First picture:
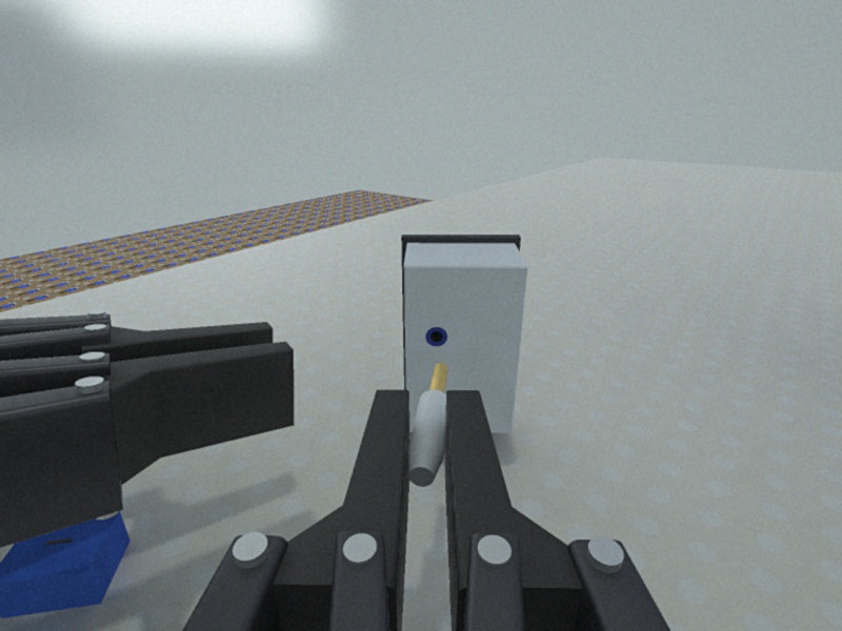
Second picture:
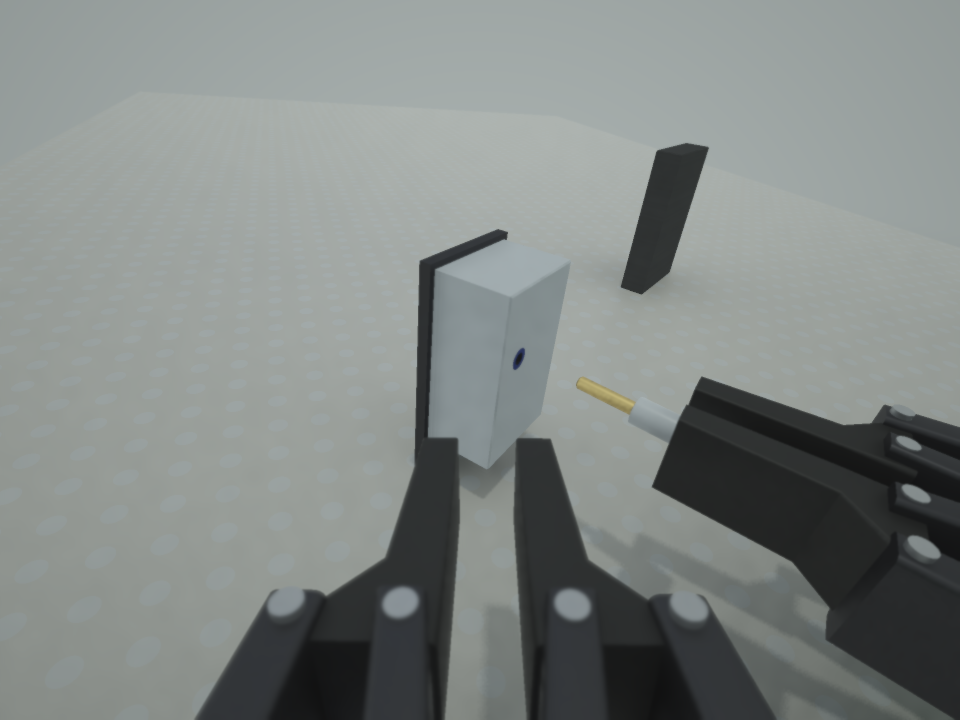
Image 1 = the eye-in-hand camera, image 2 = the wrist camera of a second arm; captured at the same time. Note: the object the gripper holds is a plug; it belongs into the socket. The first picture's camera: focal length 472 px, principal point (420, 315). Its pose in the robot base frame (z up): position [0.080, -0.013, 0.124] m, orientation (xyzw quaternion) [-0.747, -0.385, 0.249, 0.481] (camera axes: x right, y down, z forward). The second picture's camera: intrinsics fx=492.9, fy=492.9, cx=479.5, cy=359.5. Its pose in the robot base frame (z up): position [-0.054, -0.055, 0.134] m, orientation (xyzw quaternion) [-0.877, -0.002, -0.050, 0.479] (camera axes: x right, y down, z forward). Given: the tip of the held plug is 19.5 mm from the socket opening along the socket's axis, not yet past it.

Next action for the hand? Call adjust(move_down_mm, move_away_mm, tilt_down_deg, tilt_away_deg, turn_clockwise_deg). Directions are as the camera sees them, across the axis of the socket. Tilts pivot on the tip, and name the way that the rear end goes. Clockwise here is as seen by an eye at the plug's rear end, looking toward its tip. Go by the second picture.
adjust(0.6, -0.9, -4, 6, 0)
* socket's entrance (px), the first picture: (436, 336)
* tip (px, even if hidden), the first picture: (441, 367)
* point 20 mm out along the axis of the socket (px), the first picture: (437, 368)
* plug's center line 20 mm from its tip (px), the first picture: (434, 407)
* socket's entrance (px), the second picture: (518, 358)
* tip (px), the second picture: (578, 381)
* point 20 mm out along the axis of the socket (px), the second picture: (578, 383)
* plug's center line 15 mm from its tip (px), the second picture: (625, 405)
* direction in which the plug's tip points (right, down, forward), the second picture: [-0.76, -0.41, 0.51]
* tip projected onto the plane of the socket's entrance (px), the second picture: (520, 357)
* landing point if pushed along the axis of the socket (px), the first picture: (439, 336)
